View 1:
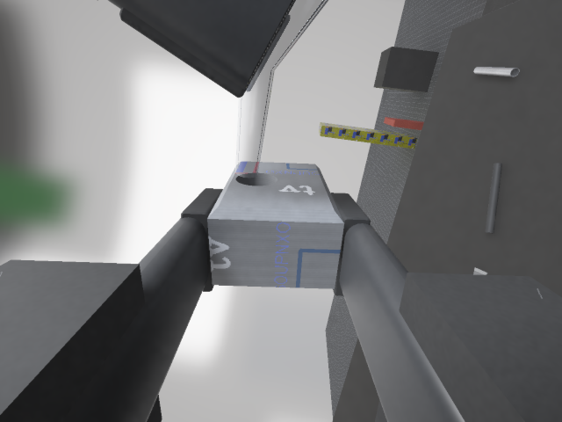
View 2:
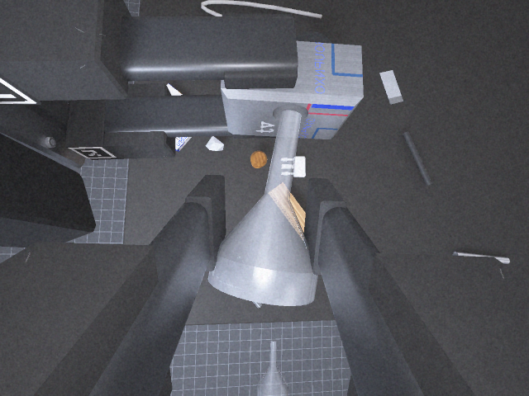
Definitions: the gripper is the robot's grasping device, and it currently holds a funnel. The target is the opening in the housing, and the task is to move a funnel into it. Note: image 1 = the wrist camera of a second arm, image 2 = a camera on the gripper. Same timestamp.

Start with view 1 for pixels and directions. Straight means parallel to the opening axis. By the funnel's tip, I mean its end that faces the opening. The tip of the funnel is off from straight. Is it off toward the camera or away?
away
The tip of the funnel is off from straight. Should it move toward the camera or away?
toward
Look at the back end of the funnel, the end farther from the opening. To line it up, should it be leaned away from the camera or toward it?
Away
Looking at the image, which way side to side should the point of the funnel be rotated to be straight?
Right
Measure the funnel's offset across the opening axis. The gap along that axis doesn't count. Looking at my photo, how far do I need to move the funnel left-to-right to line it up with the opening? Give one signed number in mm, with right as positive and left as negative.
+3 mm
